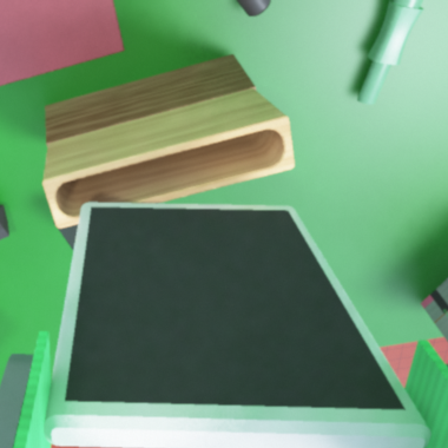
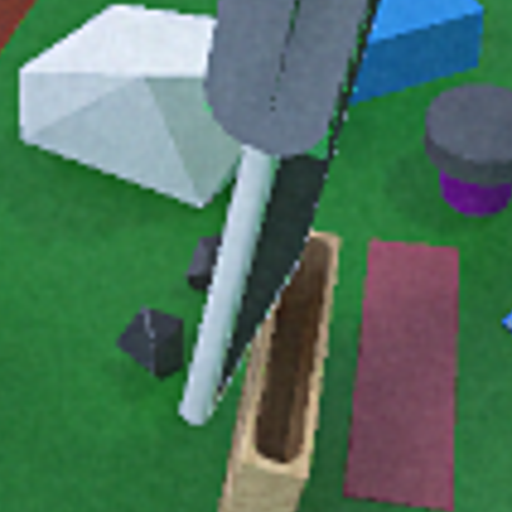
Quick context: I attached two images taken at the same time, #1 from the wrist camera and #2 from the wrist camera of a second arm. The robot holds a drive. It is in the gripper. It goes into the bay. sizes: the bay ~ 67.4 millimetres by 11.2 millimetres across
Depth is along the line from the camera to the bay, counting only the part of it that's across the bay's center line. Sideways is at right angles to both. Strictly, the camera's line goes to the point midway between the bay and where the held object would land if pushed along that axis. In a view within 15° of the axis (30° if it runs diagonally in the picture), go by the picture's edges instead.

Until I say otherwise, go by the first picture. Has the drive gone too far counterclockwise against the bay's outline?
No
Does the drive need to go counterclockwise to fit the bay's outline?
Yes
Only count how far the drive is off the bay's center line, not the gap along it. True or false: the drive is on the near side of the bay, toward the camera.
False
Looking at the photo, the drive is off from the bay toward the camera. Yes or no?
No
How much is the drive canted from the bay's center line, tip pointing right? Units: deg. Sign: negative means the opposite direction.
4
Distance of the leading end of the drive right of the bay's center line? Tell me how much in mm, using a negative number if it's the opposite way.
0.9
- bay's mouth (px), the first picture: [168, 174]
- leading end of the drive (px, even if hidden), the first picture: [187, 212]
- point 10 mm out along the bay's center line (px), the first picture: [173, 186]
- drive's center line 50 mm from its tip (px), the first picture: [204, 293]
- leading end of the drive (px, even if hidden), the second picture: [245, 330]
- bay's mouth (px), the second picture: [294, 338]
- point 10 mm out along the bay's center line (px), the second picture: [302, 312]
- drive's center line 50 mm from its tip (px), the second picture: [287, 178]
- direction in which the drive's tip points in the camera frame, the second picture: [-0.16, 0.78, 0.60]
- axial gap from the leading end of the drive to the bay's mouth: 2.1 mm
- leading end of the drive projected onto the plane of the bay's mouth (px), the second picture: [244, 335]
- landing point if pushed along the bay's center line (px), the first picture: [186, 210]
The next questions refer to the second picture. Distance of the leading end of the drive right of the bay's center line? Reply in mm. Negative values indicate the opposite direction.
-11.8
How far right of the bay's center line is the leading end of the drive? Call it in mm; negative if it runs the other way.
-11.8
